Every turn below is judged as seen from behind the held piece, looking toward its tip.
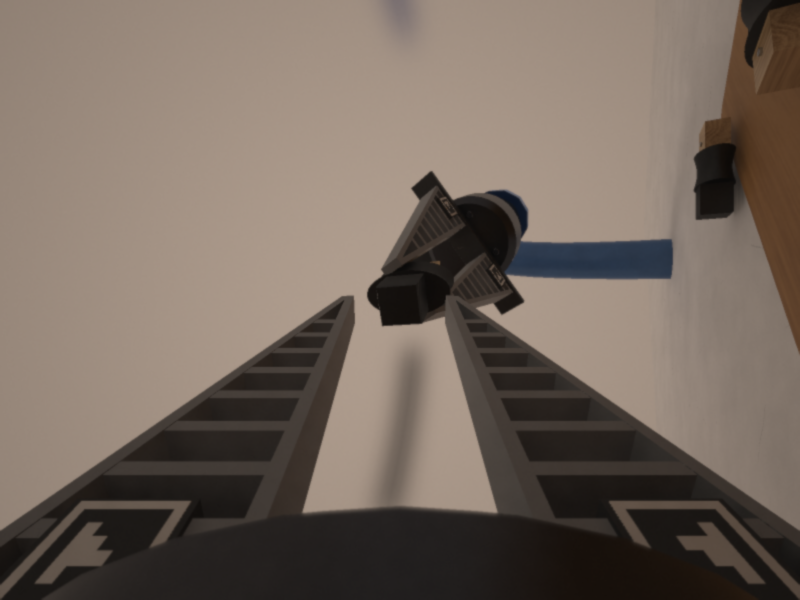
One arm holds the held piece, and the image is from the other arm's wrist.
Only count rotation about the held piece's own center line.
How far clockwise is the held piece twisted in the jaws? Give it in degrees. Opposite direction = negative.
-30.4
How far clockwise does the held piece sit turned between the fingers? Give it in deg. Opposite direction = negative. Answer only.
-30.4
